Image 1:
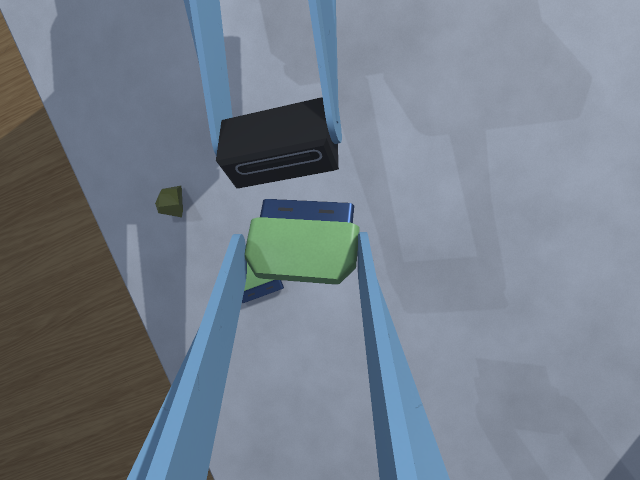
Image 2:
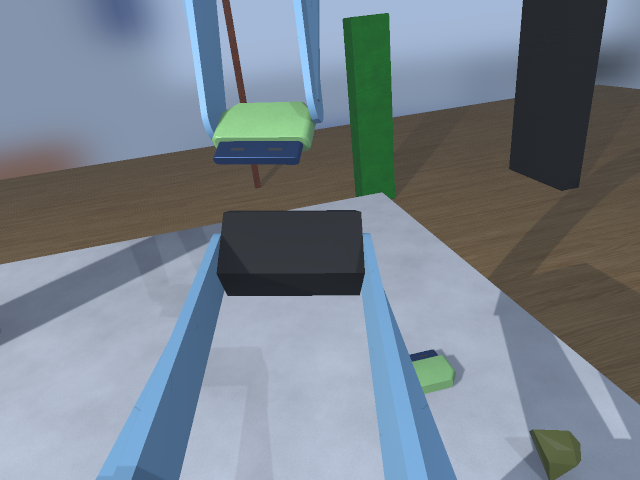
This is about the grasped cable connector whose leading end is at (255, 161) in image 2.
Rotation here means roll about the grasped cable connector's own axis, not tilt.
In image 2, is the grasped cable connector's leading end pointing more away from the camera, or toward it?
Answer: toward

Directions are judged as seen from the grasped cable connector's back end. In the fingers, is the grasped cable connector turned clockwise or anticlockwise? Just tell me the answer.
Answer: anticlockwise
